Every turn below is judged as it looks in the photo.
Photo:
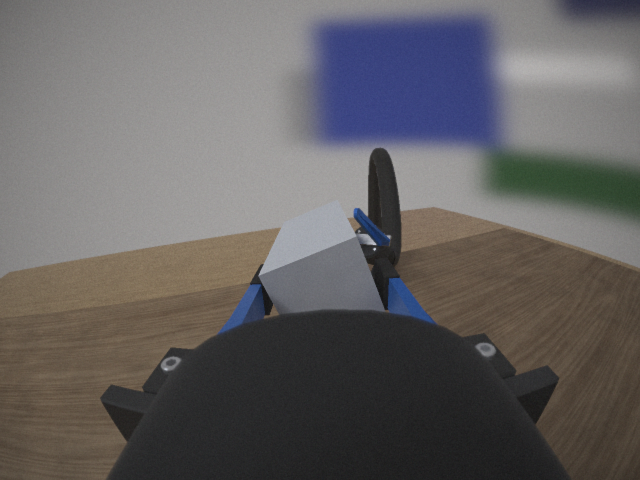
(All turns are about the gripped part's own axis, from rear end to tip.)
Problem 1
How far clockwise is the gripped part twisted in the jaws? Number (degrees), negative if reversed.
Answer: -20.0

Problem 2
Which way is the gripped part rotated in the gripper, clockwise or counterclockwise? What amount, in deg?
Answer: Counterclockwise, 20.0 deg
